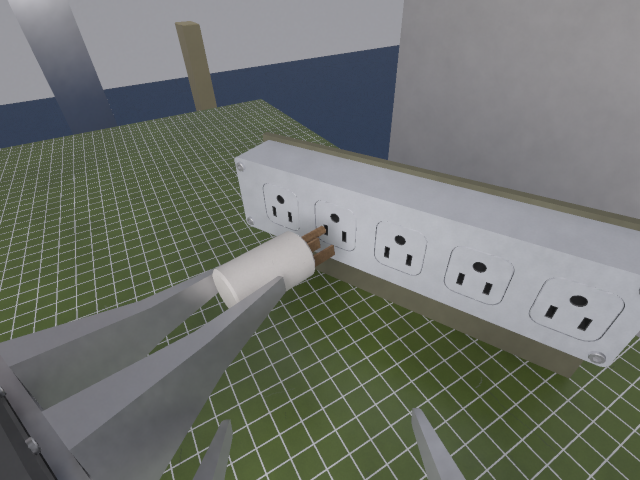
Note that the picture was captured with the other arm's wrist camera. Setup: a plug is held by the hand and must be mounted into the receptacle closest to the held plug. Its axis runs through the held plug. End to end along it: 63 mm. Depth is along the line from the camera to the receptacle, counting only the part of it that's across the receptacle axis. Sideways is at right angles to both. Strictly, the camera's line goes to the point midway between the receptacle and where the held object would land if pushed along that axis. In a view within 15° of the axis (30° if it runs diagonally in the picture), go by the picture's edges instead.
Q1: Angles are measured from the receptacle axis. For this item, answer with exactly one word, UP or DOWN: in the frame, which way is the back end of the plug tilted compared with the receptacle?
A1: UP
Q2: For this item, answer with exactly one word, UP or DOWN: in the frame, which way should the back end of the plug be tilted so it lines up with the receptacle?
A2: DOWN
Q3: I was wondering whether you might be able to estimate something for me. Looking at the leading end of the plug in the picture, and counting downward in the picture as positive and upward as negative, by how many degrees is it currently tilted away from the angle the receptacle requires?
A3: +13°
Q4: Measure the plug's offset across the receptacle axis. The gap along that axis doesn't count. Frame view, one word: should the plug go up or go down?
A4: up
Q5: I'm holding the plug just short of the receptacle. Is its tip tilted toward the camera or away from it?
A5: Toward the camera.
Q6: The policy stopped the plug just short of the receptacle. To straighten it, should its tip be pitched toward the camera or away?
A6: Its tip should be pitched away from the camera.
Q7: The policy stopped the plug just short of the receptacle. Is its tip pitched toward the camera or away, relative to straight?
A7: Its tip is pitched toward the camera.
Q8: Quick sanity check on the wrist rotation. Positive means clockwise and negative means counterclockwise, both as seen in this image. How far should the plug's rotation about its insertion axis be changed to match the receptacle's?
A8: 10°
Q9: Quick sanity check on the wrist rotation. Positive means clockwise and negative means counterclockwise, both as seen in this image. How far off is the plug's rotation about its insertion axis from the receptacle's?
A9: -10°
